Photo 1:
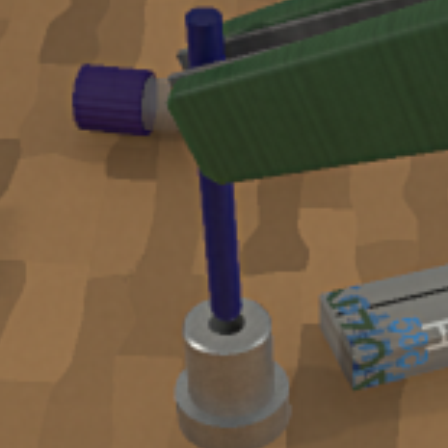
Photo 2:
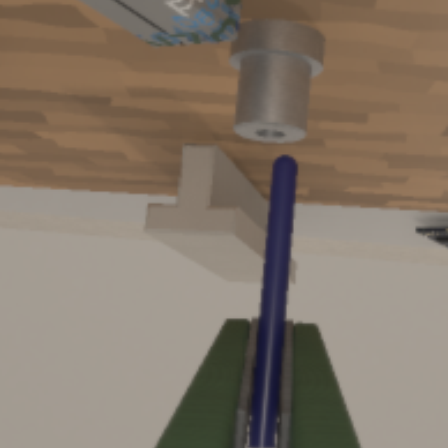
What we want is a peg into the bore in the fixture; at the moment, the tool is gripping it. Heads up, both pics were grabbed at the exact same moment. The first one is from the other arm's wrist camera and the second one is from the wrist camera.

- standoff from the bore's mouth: 3.8 mm
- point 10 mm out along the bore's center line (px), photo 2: (264, 189)
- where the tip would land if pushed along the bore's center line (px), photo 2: (288, 134)
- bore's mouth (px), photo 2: (269, 133)
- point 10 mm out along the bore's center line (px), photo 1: (222, 268)
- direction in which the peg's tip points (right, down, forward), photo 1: [-0.04, 0.75, 0.66]
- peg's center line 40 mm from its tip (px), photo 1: (207, 73)
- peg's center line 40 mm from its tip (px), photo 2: (265, 396)
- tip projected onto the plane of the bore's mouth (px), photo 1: (228, 337)
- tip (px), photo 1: (227, 317)
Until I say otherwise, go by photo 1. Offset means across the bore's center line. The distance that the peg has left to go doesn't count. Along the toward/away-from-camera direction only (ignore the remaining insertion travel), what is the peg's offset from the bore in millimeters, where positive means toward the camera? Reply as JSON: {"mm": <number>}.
{"mm": 3.3}
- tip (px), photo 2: (286, 155)
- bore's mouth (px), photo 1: (226, 322)
